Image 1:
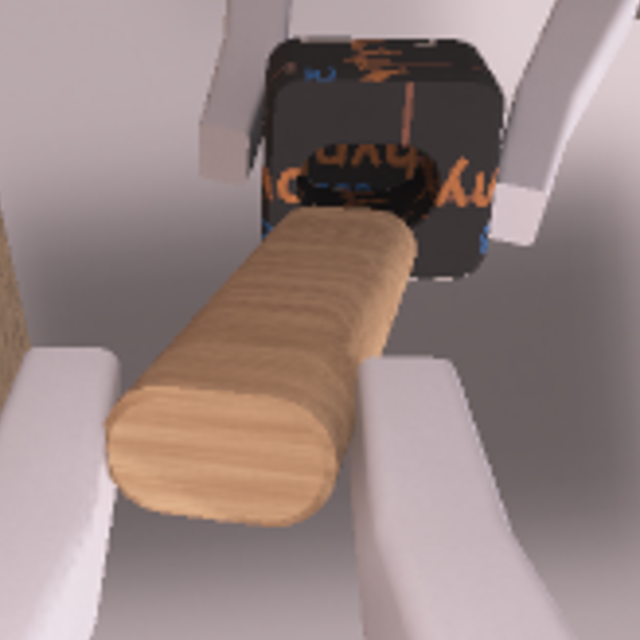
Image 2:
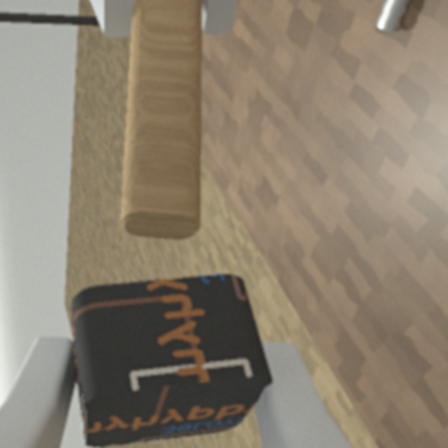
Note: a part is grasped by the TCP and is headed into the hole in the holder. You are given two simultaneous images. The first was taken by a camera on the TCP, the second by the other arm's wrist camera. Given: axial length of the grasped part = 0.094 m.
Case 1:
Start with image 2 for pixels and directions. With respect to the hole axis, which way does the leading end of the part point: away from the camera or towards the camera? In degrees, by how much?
6 degrees away
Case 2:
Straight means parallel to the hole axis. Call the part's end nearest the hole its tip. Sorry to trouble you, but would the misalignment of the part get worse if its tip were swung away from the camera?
Yes
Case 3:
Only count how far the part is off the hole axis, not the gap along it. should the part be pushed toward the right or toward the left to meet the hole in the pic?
toward the left
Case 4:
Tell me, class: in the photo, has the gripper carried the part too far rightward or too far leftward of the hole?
It has carried it too far rightward.
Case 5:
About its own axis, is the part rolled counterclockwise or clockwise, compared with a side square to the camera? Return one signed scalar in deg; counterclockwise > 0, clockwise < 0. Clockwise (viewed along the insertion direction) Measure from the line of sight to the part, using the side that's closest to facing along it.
7
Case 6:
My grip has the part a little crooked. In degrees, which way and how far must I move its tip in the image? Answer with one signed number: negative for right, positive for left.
-13°
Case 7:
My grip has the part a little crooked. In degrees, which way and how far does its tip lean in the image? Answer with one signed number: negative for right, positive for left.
13°
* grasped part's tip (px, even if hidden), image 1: (344, 246)
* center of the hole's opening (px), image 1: (367, 187)
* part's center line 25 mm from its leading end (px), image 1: (321, 284)
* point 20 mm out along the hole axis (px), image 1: (376, 228)
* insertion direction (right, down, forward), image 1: [0.08, -0.48, 0.87]
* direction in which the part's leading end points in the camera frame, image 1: [0.26, -0.32, 0.91]
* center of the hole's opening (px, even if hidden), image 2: (159, 320)
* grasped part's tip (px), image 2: (160, 228)
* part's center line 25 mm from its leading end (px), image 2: (163, 151)
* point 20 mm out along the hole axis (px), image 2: (145, 254)
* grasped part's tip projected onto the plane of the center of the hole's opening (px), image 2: (180, 318)
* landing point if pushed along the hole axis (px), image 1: (335, 187)
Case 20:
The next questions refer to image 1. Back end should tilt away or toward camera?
away
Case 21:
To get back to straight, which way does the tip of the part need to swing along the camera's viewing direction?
Toward the camera
